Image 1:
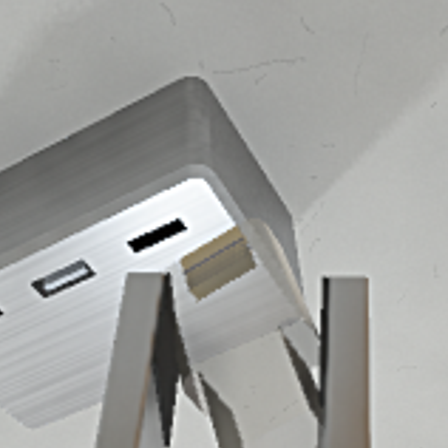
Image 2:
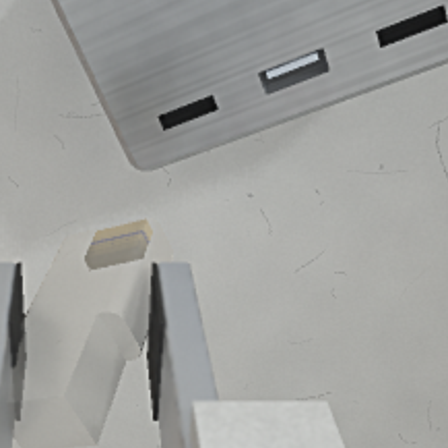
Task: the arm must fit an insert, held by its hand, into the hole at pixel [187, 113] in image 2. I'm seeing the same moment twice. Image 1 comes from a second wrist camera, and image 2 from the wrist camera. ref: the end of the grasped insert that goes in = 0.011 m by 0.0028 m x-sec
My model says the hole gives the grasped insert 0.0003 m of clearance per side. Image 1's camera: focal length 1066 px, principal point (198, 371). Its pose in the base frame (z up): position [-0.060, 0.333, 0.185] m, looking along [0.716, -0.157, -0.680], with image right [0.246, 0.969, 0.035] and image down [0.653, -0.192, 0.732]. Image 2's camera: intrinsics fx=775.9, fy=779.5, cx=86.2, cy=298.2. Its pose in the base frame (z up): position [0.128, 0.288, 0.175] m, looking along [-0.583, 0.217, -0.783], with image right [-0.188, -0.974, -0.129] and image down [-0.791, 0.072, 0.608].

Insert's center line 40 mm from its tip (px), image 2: (59, 385)
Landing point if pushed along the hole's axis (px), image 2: (134, 175)
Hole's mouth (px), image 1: (157, 235)
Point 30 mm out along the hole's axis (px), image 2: (183, 189)
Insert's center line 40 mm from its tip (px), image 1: (269, 414)
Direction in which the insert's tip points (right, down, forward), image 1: [-0.19, -0.66, 0.73]
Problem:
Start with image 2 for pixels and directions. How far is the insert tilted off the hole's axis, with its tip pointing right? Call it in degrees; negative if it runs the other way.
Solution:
9
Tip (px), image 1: (212, 246)
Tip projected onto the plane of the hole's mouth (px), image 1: (206, 168)
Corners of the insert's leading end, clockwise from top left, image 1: (181, 257), (235, 225), (243, 236), (189, 268)
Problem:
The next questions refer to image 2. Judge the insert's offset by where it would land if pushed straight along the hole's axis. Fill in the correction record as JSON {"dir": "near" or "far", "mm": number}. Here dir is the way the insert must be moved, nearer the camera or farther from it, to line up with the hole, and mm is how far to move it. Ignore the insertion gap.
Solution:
{"dir": "near", "mm": 15.1}
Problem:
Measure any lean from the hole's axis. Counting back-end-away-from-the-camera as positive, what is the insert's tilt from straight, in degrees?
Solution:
5 degrees
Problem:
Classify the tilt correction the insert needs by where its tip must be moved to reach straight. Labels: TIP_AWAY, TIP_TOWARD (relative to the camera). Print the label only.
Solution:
TIP_AWAY
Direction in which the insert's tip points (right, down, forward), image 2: [0.28, -0.65, 0.70]
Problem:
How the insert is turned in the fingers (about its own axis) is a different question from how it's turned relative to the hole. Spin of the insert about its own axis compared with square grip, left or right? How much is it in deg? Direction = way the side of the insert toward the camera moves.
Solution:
Left, 27°
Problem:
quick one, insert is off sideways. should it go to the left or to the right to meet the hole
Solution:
to the right
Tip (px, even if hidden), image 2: (124, 230)
